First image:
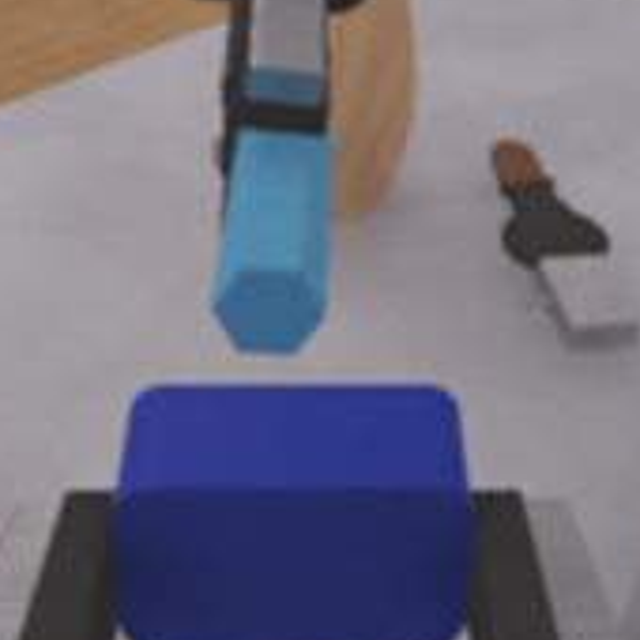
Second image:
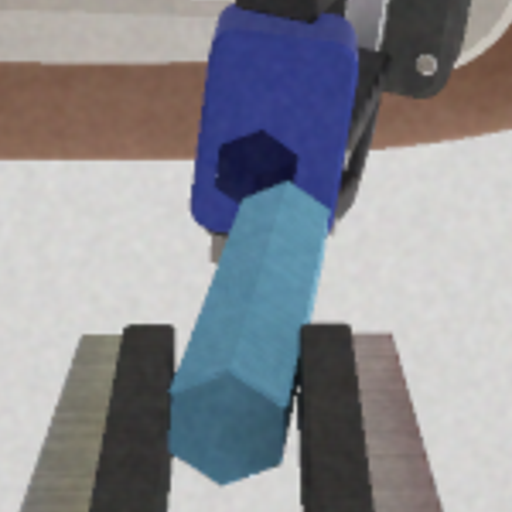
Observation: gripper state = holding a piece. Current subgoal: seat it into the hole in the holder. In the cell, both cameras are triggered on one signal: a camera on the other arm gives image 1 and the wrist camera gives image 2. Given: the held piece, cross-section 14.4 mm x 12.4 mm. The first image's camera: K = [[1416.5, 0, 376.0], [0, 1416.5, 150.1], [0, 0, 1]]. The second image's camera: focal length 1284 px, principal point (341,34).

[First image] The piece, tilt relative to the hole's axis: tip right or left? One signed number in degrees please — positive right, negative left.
-1.7

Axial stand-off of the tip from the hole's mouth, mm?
22 mm

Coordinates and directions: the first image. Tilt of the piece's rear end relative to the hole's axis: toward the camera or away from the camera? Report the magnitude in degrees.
away, 5.2 deg

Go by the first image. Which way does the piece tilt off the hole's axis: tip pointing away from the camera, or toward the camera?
toward

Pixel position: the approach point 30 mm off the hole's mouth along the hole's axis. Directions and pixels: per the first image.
(254,306)

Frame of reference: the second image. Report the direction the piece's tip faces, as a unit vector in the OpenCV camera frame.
[0.07, -0.26, 0.96]

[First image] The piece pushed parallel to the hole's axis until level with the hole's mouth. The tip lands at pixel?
(261,440)

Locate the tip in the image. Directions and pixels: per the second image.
(284,226)

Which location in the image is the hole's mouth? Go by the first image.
(244,474)

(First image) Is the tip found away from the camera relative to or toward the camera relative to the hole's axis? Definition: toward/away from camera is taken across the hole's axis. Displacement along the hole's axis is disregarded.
toward

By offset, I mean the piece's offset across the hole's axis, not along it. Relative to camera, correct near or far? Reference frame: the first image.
Far

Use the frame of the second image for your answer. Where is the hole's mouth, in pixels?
(256,171)

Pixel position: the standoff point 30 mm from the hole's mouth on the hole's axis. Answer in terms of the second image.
(245,259)

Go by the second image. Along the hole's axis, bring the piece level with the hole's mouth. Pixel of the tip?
(288,164)

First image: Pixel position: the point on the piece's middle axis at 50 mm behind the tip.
(286,137)

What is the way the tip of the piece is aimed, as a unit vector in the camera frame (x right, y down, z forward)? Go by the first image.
[0.01, 0.43, -0.90]

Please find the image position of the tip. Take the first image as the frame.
(267,313)

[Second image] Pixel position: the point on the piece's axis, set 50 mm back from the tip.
(228,418)

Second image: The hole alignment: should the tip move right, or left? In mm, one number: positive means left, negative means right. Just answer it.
5

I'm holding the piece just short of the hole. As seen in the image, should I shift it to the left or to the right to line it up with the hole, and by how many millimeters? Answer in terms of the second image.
To the left, 5 mm

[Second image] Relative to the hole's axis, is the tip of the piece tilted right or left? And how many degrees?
right, 5.3 deg

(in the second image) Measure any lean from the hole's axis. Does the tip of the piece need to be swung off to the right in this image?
No.
